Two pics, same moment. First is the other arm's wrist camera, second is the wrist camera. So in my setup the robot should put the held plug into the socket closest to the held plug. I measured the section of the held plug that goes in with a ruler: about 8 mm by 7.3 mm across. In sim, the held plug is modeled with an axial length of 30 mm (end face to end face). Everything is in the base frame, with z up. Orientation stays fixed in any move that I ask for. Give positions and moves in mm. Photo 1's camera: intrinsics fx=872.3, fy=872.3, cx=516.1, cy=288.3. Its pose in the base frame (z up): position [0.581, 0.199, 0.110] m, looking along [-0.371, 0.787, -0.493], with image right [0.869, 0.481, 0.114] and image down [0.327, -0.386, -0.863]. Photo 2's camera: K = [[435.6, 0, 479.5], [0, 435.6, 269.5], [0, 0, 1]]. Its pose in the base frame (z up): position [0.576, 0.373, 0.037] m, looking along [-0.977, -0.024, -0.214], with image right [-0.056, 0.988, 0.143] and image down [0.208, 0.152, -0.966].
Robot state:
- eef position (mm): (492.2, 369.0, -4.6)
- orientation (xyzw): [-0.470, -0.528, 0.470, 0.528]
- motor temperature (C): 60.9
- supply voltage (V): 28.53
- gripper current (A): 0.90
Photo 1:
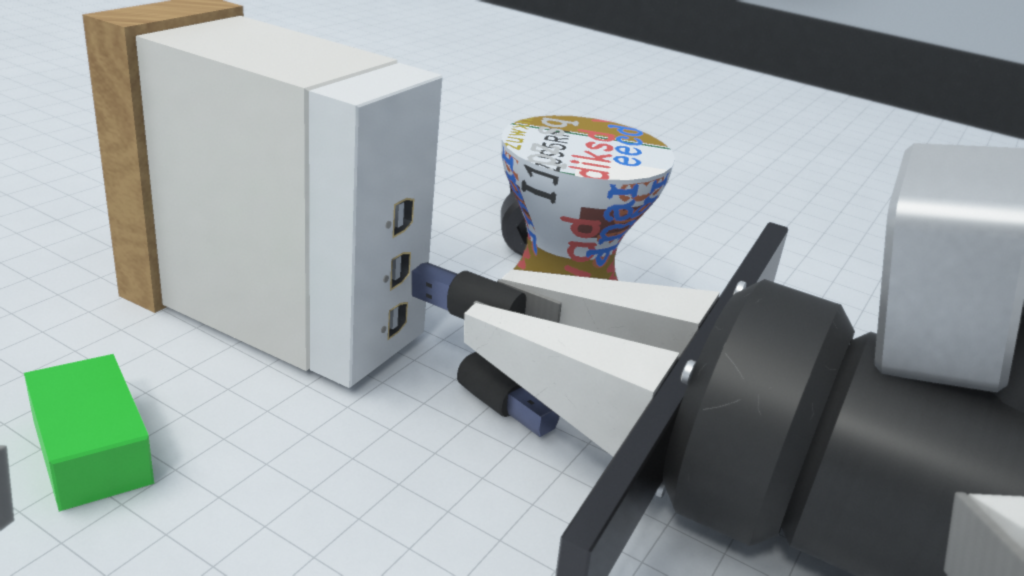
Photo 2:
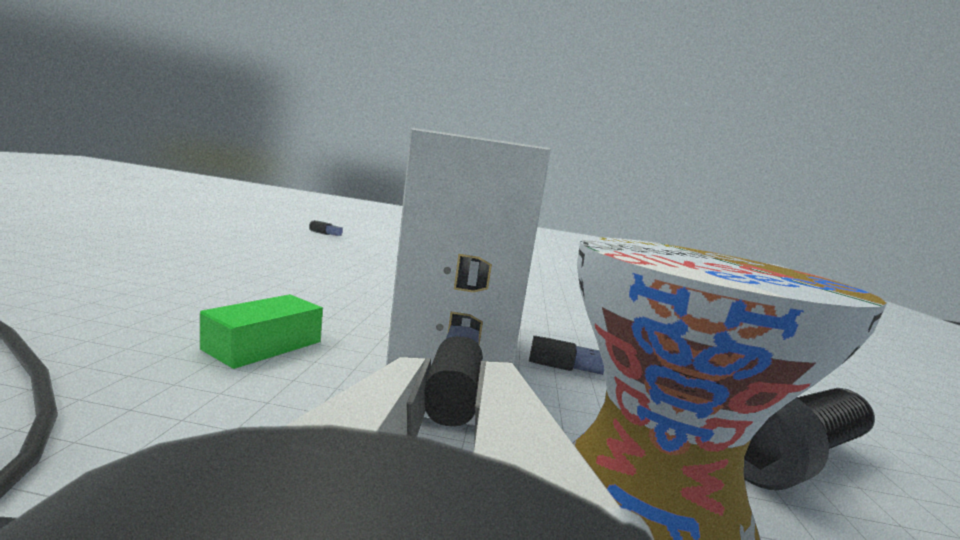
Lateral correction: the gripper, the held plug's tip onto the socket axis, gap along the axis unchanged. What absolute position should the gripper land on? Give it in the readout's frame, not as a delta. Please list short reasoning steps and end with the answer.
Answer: Now at (492.2, 369.0, -4.6)
Move by (0.0, -0.6, 0.6)
x: 492.2 + 0.0 = 492.2
y: 369.0 - 0.6 = 368.4
z: -4.6 + 0.6 = -4.0
=> (492.2, 368.4, -4.0)
